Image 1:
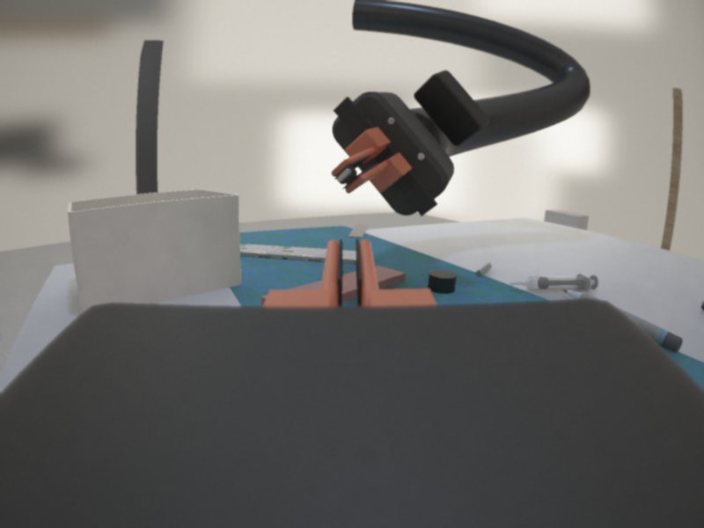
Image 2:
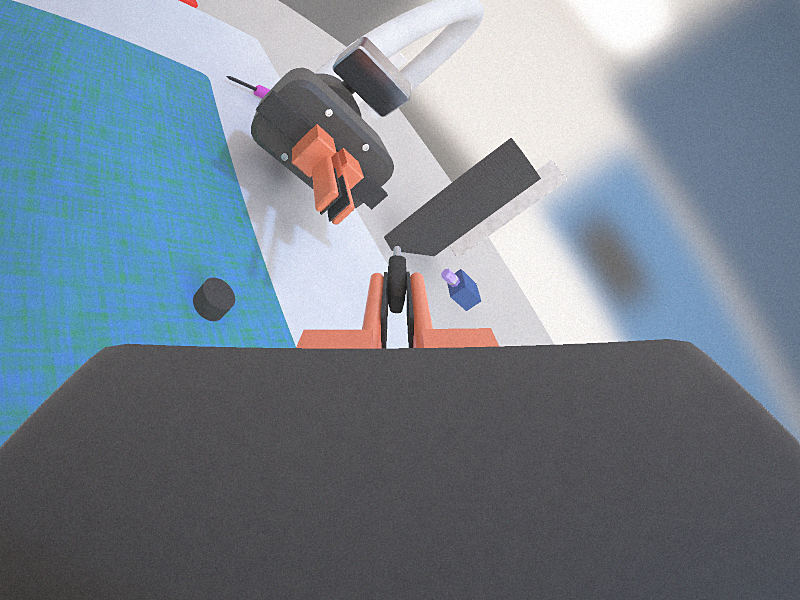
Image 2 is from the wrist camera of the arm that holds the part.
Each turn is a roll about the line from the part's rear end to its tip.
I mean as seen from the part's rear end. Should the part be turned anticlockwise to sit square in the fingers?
yes
